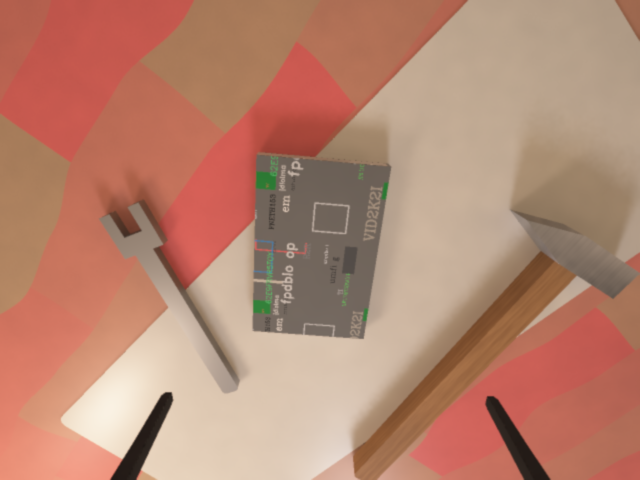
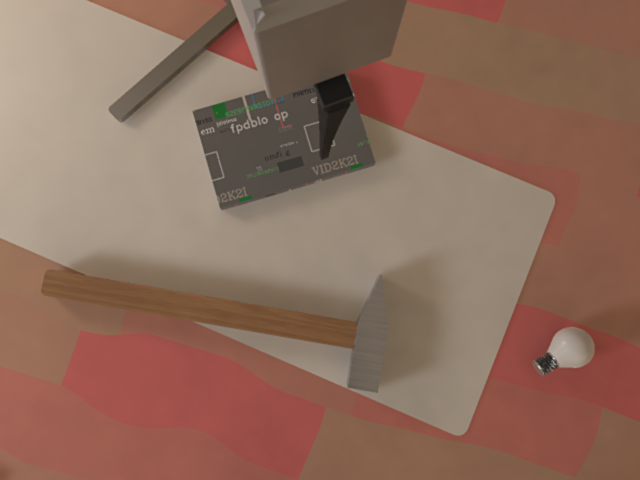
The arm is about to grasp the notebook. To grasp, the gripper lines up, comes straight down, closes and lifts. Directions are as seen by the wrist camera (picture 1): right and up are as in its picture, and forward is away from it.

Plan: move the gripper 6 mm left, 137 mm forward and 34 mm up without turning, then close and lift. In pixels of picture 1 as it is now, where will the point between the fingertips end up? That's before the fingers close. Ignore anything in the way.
(316, 265)

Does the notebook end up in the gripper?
Yes.

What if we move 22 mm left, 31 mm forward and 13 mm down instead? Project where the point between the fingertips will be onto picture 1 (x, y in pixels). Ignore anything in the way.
(272, 398)

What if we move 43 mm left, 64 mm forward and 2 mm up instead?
(240, 339)

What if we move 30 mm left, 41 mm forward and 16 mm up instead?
(259, 322)

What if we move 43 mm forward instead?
(327, 356)
